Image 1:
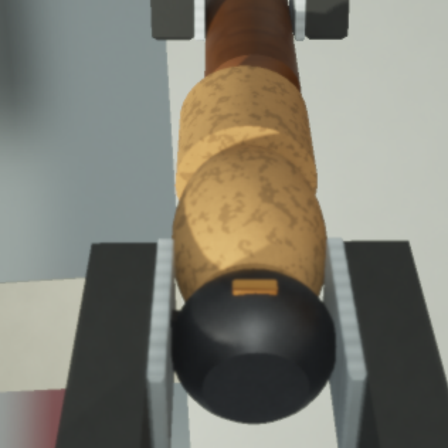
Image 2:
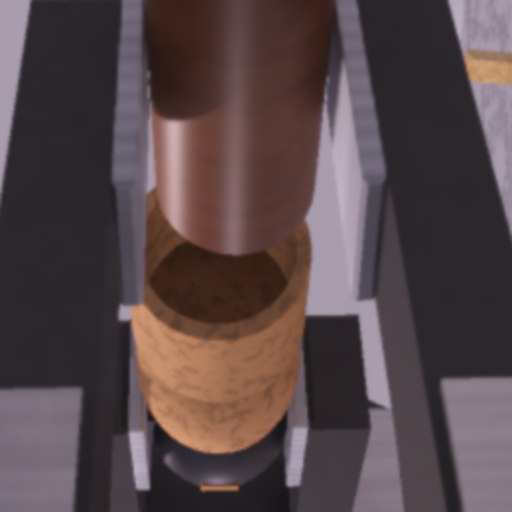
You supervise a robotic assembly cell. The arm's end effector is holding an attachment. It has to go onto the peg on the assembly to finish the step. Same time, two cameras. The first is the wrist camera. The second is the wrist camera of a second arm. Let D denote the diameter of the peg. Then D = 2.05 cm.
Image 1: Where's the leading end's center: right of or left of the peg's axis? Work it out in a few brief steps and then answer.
Leading end at [243, 120], peg at [253, 102]
Gap along the axis ≈ 10.7 mm
Pushed straight on, it lands at [242, 91]
Its miss has a component of 10.1 px left
Scale that way ≈ 4.85 px/mm
Offset = 10.1 / 4.85 = 2.1 mm
=> Left
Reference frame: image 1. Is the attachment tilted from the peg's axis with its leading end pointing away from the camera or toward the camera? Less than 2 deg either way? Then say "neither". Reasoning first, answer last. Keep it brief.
Leading end at [243, 120]
50 mm back along its center line: [252, 309]
If it were straight, that would be at [252, 309]
The difference has a component of 0.0 px away from the camera
At about 4.85 px/mm, that's 0.0 / 4.85 = 0.0 mm
Its back end leans asin(0.0 / 50) = 0° that way
=> neither
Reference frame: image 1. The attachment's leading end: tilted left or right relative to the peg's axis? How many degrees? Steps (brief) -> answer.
Leading end at [243, 120]
50 mm back along its center line: [252, 309]
If it were straight, that would be at [252, 309]
The difference has a component of 0.0 px right
At about 6.76 px/mm, that's 0.0 / 6.76 = 0.0 mm
Its back end leans asin(0.0 / 50) = 0° that way
=> 0 deg
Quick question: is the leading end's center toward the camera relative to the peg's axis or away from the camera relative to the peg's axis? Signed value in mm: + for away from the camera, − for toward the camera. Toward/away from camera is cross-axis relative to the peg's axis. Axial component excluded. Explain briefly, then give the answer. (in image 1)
Image 1: leading end at [243, 120], peg at [253, 102]
Image 2: leading end at [218, 245], peg at [235, 186]
Let g be the gap along the axis, d the offset away from image 1's camera, and s the offset to the right in image 1
s ≈ -2.1 mm
In image 1 it looks 3.4 mm out along the axis: 0.54 g + 0.84 d + 0.01 s = 3.4
In image 2 it looks 7.7 mm out along the axis: 0.48 g - 0.88 d = 7.7
Solving: g = 10.8 mm, d = -2.9 mm
=> -2.9
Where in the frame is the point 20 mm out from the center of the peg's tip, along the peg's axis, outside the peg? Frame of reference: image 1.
[256, 159]
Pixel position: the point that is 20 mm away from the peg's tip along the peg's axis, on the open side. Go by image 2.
[233, 258]
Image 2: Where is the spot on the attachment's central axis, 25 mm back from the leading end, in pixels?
[218, 325]
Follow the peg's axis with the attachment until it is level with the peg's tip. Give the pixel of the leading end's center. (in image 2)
[218, 206]
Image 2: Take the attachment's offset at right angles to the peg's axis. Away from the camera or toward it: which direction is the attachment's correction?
Away from the camera.
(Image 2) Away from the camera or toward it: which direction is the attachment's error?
Toward the camera.
